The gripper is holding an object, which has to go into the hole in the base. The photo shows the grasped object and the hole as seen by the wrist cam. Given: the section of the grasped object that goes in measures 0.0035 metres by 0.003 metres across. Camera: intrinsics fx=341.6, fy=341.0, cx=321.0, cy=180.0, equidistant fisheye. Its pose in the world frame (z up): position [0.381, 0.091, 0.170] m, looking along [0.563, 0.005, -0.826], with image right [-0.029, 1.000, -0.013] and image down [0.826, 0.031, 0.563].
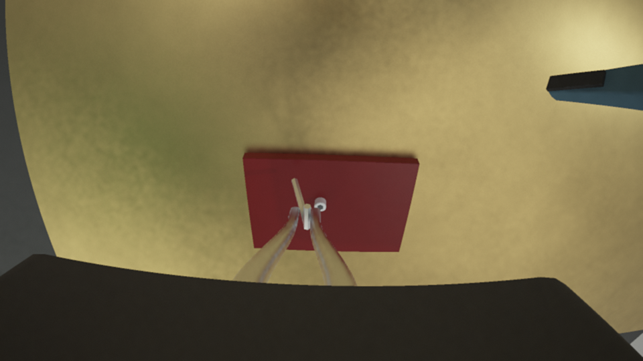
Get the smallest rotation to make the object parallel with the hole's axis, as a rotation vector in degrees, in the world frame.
[14, -4, 0]
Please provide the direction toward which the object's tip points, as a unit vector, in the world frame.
[-0.08, -0.25, -0.97]
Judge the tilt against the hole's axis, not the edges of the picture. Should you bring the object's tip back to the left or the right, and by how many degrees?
The right, 15°
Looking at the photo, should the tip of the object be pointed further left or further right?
It should be pointed further right.
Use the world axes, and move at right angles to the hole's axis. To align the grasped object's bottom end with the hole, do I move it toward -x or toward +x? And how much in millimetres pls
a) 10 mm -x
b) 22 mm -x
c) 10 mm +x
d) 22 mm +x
d
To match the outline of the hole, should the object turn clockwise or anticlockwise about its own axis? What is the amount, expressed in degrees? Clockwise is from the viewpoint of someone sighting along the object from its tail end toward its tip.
Can't tell exactly from this view: somewhere between 34 degrees clockwise and 17 degrees anticlockwise. A closer look or another angle would help.
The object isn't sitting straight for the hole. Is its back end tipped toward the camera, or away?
Away
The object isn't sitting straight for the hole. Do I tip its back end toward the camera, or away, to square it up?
Toward
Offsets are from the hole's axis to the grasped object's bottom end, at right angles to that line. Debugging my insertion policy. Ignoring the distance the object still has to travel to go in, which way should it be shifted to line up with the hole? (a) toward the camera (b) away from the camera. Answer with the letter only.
b
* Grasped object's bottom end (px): (294, 180)
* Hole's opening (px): (320, 207)
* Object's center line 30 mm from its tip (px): (305, 218)
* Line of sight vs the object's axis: 40 degrees
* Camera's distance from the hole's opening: 20.3 cm
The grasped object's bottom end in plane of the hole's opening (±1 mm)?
No
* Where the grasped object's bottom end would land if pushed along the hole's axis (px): (295, 175)
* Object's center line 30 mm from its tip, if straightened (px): (289, 215)
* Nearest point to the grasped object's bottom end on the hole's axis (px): (320, 212)
